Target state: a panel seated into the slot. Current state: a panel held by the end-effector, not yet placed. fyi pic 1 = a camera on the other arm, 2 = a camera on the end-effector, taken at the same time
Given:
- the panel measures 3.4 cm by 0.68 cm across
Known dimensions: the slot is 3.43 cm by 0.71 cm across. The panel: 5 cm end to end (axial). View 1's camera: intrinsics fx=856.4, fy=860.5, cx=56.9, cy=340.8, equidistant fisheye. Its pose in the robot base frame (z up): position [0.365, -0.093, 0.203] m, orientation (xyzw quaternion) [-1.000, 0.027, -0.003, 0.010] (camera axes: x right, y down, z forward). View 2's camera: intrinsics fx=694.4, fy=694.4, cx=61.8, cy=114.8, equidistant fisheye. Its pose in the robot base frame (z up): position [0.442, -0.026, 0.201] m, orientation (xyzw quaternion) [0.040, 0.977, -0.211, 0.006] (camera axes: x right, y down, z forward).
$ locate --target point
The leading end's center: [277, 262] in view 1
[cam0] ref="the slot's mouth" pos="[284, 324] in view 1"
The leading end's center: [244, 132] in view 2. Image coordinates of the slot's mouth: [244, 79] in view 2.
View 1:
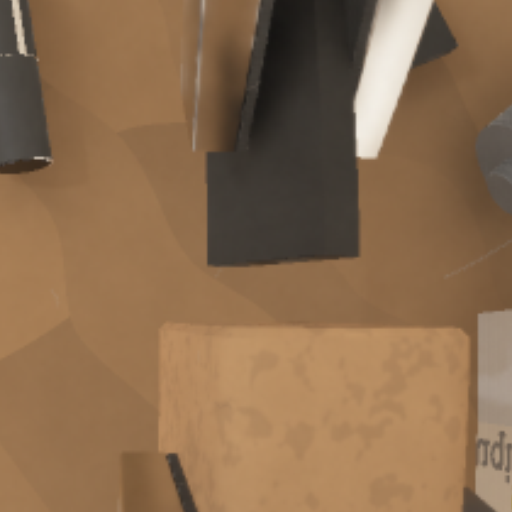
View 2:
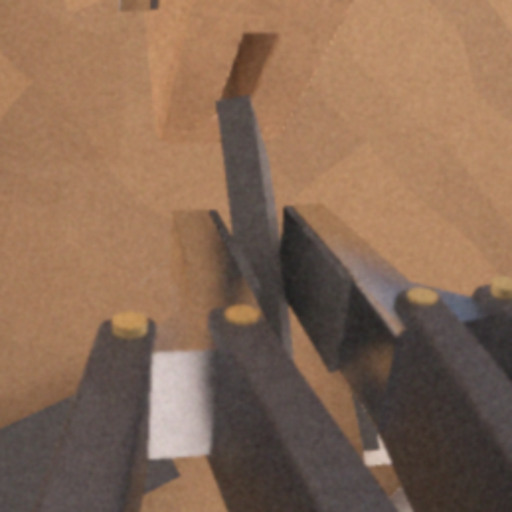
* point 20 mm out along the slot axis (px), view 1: [283, 197]
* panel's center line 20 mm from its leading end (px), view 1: [274, 141]
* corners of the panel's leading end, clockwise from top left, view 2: [215, 100], [249, 93], [268, 158], [240, 163]
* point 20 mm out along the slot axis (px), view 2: [257, 165]
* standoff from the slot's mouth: 10.0 mm
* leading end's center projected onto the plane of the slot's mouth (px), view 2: [238, 91]
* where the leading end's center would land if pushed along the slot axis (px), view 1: [277, 323]
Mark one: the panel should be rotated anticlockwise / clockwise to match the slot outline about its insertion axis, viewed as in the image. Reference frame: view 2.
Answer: clockwise
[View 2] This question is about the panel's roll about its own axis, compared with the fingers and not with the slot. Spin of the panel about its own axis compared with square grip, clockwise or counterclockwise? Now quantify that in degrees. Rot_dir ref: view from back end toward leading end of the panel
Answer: 20° counterclockwise
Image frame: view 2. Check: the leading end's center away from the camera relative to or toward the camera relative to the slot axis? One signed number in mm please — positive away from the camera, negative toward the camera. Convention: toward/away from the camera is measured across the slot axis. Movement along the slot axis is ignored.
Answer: 4.9
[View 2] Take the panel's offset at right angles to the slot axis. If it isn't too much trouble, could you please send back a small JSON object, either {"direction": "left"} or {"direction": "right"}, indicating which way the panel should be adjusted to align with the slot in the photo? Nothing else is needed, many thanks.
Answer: {"direction": "right"}
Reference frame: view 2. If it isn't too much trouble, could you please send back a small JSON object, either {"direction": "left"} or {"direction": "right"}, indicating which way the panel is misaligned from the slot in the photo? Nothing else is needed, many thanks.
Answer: {"direction": "left"}
